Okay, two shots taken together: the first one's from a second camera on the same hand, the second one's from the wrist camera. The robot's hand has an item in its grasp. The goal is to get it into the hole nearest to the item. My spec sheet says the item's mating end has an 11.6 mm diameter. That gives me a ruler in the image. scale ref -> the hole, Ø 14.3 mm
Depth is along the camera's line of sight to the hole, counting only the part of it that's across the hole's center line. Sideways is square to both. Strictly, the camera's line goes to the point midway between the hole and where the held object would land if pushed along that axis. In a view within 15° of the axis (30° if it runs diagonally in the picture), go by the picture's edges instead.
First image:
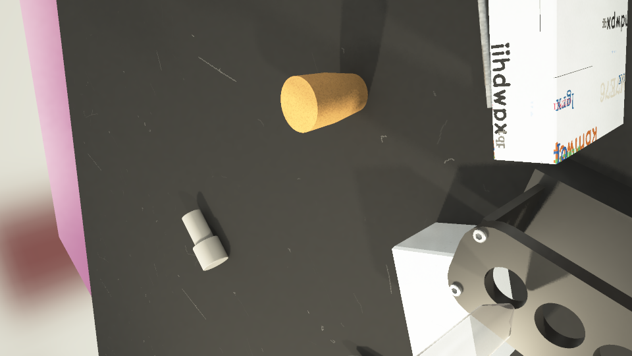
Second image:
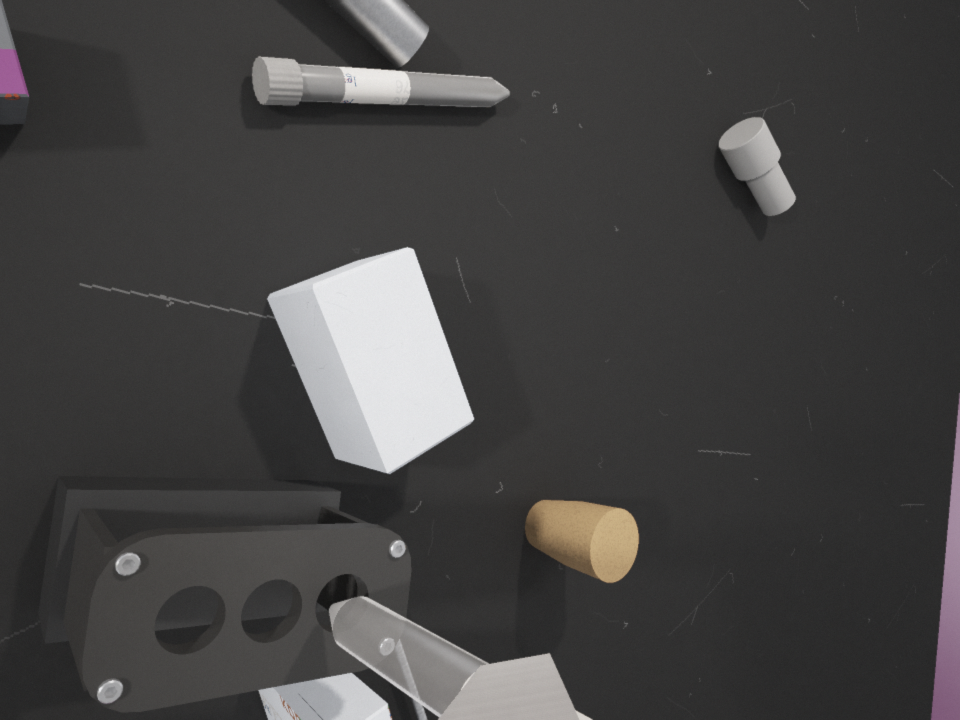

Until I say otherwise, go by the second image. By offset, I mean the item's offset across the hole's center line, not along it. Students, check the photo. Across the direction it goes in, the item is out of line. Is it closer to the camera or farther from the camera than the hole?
Closer

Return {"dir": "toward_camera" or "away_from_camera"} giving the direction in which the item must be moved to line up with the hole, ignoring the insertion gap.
{"dir": "away_from_camera"}

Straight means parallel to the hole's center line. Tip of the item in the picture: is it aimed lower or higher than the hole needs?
lower
